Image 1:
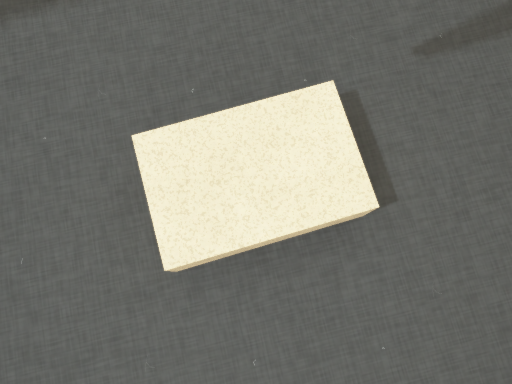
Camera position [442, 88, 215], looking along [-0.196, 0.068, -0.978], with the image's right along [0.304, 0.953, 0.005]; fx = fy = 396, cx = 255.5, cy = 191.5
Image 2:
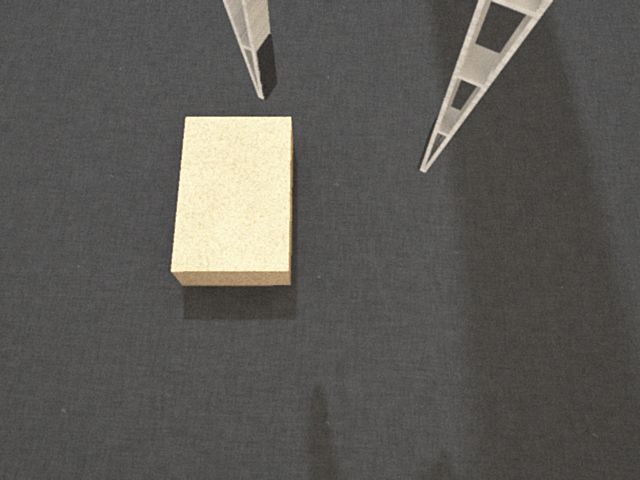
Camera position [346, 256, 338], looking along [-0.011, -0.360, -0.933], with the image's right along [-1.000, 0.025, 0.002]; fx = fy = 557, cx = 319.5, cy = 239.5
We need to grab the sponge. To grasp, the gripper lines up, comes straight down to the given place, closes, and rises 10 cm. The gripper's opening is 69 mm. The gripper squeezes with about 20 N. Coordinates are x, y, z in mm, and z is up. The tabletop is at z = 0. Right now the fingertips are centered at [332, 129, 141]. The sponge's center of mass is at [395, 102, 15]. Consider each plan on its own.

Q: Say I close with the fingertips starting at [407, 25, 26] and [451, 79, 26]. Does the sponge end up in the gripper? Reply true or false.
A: false

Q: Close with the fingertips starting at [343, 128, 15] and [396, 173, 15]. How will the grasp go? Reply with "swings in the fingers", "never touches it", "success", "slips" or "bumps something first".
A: slips

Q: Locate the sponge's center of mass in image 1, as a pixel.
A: [253, 177]

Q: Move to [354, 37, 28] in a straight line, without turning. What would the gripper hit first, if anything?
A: Nothing

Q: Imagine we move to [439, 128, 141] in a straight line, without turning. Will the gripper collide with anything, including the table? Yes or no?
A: No

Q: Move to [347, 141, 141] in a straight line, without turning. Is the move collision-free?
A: Yes
